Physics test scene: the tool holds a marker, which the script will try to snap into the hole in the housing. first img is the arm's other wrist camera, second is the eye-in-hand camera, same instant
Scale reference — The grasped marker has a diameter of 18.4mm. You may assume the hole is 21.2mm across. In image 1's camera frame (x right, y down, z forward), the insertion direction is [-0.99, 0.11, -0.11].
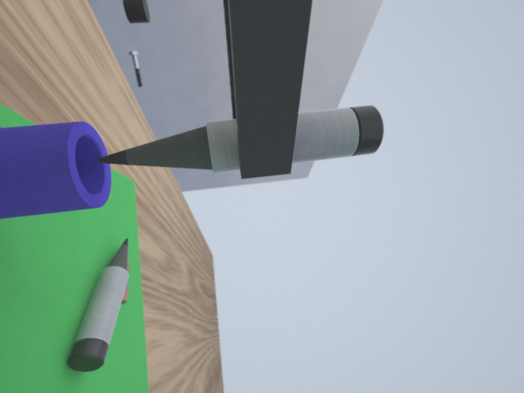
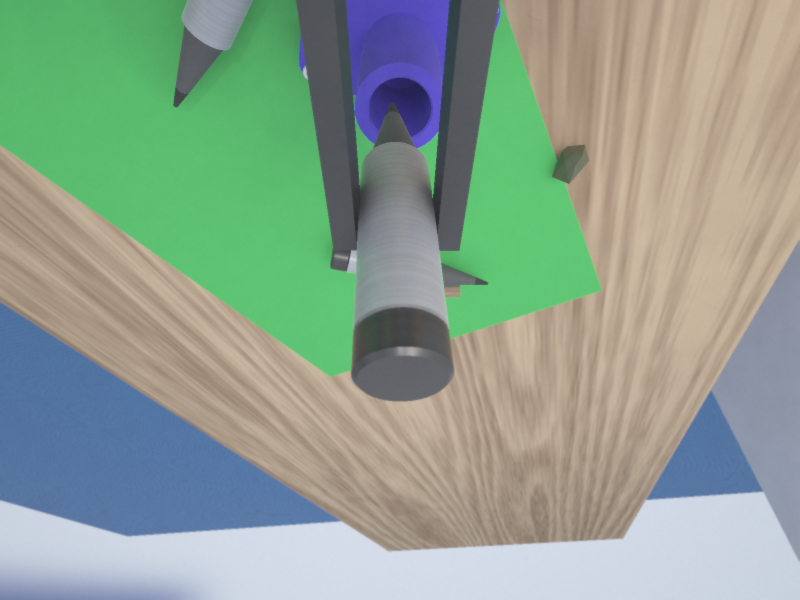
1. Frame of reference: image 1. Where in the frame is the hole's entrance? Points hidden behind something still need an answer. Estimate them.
(92, 165)

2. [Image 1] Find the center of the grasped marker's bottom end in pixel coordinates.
(100, 160)

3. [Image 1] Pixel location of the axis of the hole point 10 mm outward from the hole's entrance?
(121, 162)

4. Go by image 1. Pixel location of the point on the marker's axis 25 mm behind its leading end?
(174, 152)

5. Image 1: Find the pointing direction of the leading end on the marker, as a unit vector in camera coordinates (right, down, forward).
[-0.98, 0.14, -0.13]

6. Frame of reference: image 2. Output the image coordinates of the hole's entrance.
(400, 110)

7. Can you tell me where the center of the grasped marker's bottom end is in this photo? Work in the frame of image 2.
(392, 105)

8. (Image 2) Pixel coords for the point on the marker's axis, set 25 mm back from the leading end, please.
(394, 147)

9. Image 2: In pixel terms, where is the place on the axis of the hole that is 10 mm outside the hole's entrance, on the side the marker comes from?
(400, 126)

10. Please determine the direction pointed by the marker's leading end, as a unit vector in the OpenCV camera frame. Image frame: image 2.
[-0.03, -0.77, 0.64]

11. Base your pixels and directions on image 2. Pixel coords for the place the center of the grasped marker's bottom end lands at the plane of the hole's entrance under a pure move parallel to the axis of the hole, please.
(392, 98)

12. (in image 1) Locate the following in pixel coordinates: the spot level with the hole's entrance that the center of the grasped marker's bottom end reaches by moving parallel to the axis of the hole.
(85, 161)

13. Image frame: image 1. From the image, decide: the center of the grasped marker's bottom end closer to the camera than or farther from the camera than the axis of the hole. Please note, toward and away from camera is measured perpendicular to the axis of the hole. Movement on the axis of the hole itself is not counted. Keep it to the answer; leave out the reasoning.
Closer

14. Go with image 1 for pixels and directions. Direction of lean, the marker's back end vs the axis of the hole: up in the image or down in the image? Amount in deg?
1 deg up

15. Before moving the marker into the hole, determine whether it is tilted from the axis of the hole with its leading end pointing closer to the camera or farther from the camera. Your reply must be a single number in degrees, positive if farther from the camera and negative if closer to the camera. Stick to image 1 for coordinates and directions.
-1

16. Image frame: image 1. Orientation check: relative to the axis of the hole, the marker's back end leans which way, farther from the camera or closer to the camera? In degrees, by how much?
1 deg farther

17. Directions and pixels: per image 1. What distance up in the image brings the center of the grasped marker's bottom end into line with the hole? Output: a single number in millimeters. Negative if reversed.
-1.5

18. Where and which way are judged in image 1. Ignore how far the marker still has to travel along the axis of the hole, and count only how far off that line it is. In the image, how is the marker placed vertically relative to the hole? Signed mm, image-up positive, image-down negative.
+1.5 mm

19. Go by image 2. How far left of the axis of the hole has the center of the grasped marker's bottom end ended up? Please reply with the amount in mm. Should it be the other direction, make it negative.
2.5
